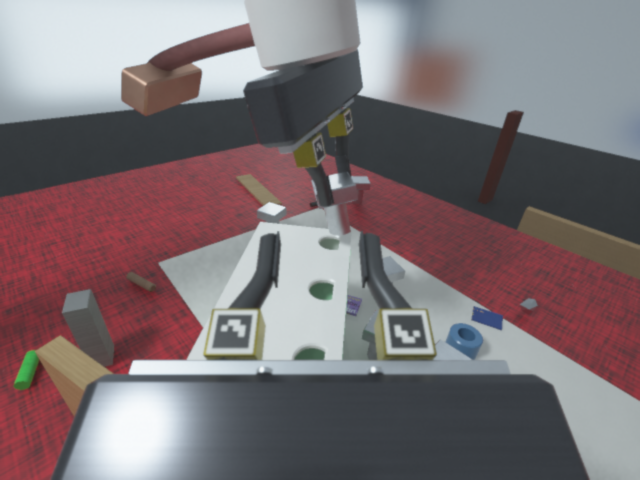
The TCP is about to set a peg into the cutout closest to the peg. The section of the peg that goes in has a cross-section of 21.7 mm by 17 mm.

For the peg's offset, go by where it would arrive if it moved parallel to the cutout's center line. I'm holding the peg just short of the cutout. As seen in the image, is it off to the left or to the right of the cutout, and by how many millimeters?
To the right, 7 mm
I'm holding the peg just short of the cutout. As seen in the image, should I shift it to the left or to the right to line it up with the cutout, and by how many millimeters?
To the left, 7 mm
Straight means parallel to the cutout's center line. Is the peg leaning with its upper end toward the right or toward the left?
Its upper end is leaning toward the left.
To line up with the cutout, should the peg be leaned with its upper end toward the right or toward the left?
Its upper end should be leaned toward the right.
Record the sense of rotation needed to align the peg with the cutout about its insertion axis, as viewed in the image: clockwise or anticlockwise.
clockwise
